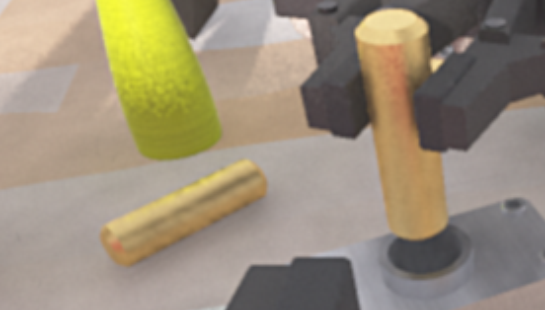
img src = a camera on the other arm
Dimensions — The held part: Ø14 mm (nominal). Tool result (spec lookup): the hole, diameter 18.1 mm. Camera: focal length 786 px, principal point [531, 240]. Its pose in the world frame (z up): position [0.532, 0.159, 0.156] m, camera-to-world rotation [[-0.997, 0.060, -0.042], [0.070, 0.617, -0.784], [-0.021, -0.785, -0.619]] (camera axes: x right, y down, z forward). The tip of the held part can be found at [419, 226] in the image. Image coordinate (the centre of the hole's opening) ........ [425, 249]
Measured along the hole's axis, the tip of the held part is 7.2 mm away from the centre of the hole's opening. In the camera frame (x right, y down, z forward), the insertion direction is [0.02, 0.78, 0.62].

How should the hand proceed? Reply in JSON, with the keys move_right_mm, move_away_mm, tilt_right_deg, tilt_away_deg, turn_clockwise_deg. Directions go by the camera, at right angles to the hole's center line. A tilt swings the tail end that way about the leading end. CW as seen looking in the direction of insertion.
{"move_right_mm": 0.8, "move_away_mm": 0.4, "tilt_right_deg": 0, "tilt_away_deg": 0, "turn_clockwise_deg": 0}

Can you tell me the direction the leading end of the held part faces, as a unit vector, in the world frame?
[0.00, 0.00, -1.00]

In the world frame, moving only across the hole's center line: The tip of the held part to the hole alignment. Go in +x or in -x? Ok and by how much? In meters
-x, 0.0007 m

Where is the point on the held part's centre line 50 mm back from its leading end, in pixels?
[390, 21]

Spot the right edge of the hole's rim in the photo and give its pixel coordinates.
[462, 244]

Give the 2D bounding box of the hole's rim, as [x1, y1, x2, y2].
[387, 226, 463, 274]

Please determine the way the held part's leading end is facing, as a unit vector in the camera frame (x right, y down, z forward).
[0.02, 0.78, 0.62]

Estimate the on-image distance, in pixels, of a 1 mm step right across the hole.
4.2

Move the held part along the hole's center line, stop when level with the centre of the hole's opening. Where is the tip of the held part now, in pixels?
[422, 251]

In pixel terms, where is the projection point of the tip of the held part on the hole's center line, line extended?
[422, 225]

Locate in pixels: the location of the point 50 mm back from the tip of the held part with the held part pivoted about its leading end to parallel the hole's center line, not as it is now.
[390, 21]
